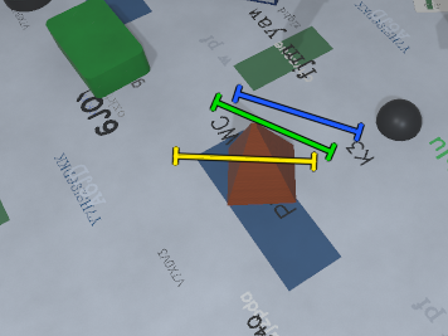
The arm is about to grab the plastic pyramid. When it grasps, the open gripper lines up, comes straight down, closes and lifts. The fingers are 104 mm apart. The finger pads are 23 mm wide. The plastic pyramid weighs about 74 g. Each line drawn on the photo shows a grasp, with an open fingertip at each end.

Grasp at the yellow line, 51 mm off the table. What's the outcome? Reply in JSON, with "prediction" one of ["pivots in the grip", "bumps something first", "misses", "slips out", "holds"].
{"prediction": "holds"}
